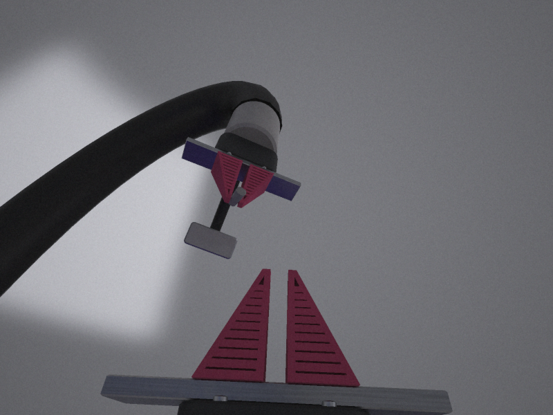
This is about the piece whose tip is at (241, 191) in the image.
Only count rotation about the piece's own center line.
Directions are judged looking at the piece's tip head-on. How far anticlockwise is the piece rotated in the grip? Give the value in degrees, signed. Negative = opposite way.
-15.7
